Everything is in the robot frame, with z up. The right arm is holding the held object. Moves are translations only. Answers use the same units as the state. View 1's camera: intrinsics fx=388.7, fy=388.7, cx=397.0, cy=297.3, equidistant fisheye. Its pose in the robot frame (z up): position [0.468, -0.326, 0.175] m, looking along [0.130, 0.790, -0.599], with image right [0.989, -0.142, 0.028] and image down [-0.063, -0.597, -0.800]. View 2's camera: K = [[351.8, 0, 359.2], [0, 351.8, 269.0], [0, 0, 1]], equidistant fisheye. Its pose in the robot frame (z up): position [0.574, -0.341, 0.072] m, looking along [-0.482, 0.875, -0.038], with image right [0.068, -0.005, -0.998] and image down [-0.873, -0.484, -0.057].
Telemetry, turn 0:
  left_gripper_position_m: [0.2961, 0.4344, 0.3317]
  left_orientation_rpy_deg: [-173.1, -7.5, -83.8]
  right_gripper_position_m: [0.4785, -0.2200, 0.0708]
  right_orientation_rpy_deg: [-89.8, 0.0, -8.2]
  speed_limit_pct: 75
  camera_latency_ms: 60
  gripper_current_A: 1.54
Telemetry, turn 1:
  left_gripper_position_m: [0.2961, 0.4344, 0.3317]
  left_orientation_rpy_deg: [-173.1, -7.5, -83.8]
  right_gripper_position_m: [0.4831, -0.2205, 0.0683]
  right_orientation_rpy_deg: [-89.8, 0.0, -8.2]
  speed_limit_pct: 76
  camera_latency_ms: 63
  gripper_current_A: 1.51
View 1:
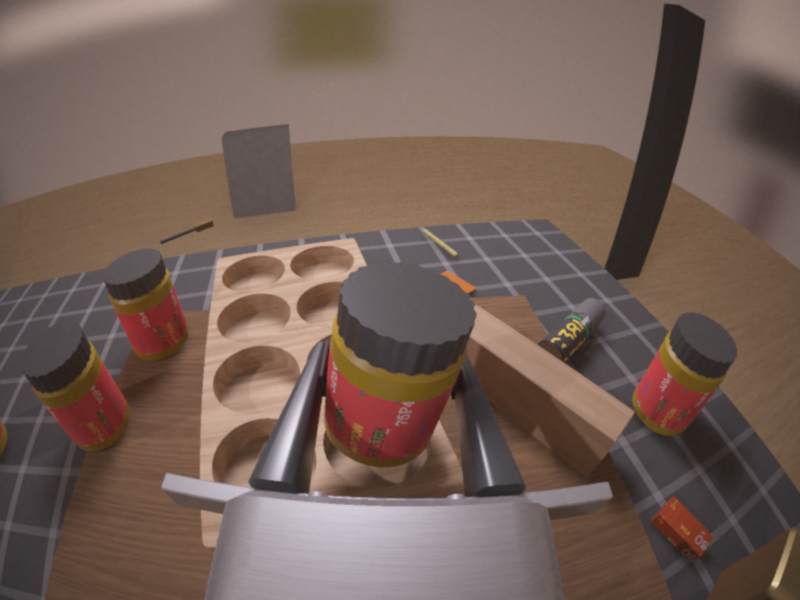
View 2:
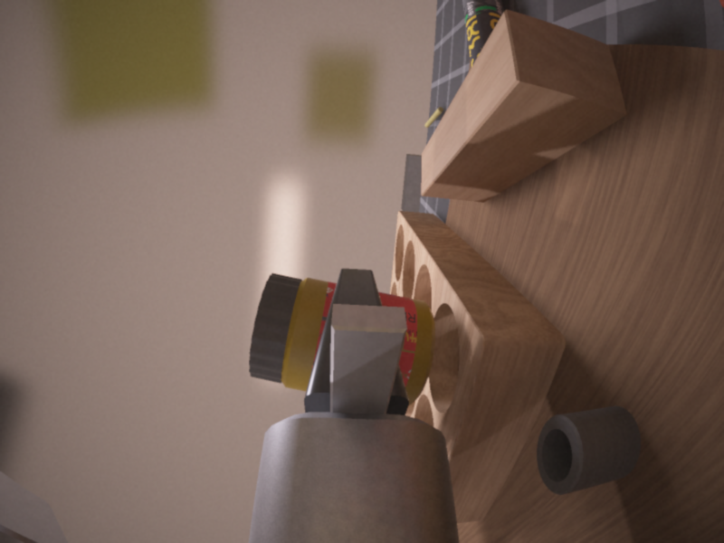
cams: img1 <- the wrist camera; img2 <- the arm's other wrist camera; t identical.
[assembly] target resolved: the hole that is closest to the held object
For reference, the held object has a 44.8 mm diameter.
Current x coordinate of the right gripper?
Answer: 0.4831 m

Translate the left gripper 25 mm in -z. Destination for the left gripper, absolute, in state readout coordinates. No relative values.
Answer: [0.2961, 0.4344, 0.3067]
